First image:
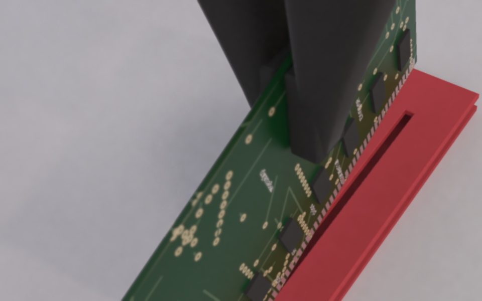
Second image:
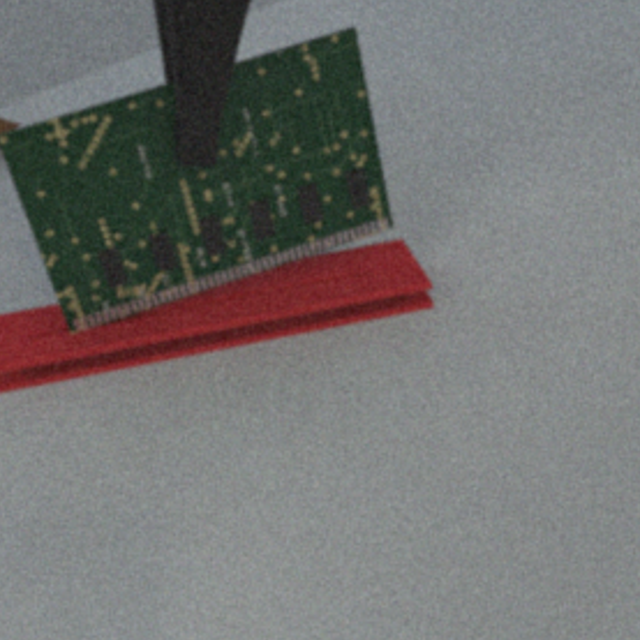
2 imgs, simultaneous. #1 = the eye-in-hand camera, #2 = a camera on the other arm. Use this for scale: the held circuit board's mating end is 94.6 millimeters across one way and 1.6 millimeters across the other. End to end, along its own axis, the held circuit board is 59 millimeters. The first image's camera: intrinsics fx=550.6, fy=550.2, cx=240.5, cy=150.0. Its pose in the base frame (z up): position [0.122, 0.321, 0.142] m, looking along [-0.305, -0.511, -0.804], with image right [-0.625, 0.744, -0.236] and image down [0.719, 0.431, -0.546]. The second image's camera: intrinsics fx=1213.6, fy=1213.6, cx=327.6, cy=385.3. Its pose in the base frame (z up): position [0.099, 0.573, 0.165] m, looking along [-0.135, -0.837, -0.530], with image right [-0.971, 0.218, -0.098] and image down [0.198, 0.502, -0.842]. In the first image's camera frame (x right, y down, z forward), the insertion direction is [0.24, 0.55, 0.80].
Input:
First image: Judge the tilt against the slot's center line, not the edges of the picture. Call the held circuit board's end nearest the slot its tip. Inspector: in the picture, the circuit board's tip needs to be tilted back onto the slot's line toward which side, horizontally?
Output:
Left
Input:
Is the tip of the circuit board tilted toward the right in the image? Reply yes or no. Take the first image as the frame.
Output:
yes
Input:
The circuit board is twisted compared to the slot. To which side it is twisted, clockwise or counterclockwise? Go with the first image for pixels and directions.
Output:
Counterclockwise
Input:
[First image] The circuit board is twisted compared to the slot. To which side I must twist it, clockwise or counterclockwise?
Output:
Clockwise
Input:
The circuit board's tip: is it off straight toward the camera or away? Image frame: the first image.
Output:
Away, by 5.1°.
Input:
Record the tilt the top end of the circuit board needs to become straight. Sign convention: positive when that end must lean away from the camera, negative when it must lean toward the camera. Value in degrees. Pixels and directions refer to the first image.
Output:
5.1°
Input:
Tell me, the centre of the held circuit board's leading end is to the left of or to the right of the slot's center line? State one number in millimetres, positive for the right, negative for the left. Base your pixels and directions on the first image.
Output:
+7
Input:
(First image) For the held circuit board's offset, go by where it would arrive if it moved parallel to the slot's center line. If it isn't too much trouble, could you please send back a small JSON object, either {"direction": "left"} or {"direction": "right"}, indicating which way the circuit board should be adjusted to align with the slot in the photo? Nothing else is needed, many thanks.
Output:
{"direction": "left"}
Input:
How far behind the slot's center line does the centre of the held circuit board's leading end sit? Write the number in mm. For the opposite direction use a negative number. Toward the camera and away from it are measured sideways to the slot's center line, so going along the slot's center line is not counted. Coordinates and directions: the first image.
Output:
+7
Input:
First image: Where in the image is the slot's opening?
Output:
(312, 238)
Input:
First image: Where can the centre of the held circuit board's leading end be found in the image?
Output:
(331, 199)
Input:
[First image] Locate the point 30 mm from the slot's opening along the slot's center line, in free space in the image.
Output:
(294, 181)
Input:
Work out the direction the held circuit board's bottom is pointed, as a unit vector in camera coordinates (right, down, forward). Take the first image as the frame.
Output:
[0.28, 0.46, 0.84]
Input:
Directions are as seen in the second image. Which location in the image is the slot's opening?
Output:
(201, 303)
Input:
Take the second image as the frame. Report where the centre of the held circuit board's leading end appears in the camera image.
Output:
(234, 279)
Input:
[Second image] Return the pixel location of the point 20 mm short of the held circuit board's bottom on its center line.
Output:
(217, 215)
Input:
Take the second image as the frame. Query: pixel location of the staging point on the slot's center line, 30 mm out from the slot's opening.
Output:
(184, 204)
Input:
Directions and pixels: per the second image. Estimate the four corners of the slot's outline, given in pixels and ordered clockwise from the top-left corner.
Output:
(33, 333), (362, 270), (365, 274), (33, 338)
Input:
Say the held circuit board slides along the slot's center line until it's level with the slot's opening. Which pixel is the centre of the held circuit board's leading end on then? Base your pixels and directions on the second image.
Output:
(237, 296)
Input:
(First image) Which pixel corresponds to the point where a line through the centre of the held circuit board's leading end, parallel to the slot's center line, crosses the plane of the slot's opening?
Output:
(333, 208)
